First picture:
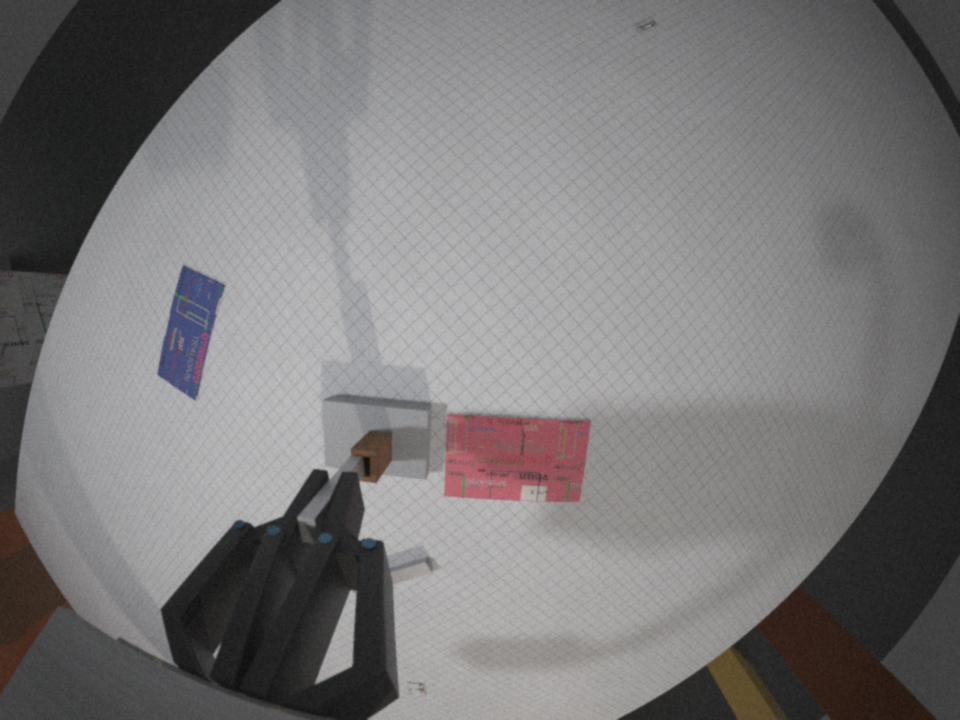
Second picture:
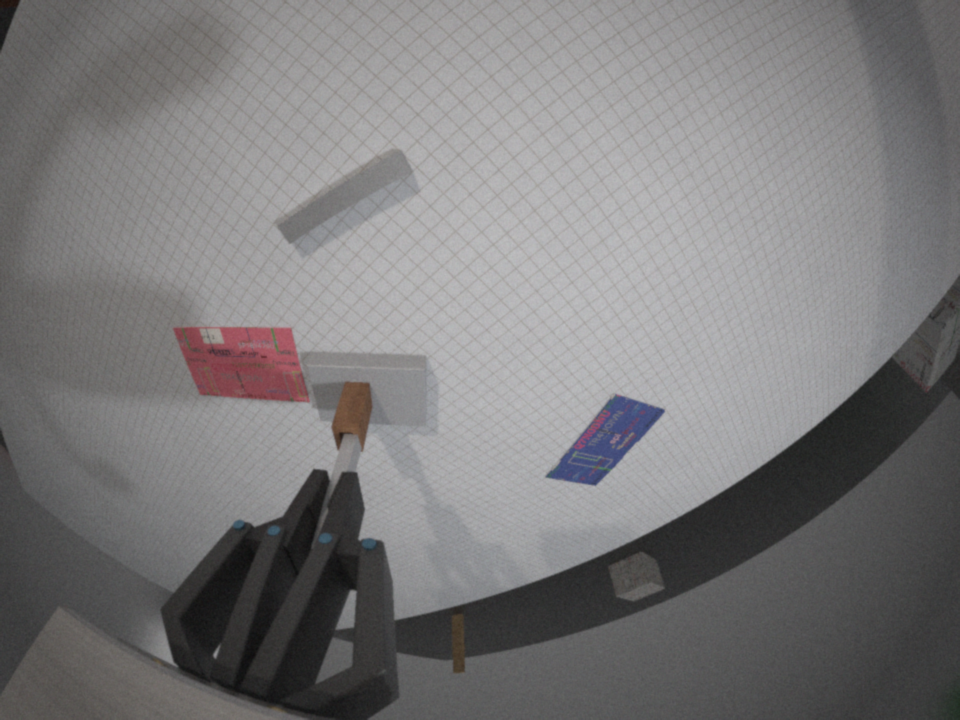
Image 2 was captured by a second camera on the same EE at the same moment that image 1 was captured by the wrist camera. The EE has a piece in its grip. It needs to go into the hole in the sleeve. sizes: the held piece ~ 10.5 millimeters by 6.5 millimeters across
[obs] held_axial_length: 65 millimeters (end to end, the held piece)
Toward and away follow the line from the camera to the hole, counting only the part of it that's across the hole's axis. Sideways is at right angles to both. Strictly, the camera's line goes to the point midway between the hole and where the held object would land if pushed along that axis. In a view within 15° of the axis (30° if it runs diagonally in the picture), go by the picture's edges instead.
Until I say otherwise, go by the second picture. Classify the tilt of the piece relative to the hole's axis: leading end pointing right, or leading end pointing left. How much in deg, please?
right, 2 degrees
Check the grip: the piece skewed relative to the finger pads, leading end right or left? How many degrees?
0 degrees
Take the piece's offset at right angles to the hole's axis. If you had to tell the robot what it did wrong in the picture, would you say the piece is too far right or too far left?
I'd say it's too far right.
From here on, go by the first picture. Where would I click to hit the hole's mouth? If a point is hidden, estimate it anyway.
(363, 466)
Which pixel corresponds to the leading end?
(357, 465)
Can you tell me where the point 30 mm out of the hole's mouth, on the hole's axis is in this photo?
(342, 491)
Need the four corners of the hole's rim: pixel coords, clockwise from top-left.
(356, 455), (369, 457), (370, 477), (356, 475)
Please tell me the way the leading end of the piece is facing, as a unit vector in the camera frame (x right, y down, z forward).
[0.00, -0.09, 1.00]
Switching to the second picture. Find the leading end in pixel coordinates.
(353, 441)
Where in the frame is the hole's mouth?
(347, 440)
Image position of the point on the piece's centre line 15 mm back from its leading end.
(346, 465)
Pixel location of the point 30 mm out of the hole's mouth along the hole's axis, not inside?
(335, 491)
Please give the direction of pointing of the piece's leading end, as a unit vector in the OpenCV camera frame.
[0.00, -0.58, 0.82]
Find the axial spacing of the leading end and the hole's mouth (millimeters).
0.3 mm
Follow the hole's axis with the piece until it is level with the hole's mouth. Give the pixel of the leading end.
(353, 441)
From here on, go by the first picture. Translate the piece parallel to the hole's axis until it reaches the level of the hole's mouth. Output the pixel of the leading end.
(357, 465)
